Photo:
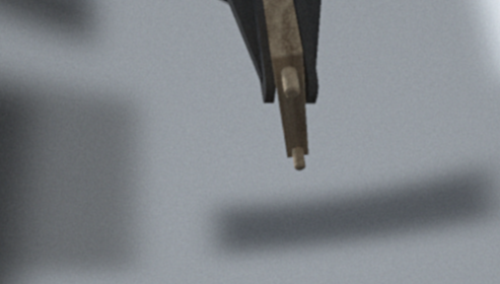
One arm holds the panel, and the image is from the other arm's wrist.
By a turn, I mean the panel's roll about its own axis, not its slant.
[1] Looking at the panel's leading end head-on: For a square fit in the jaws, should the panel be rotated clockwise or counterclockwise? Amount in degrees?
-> Clockwise, 14 degrees
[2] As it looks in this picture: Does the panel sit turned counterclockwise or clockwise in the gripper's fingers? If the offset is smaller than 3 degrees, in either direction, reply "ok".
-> Counterclockwise
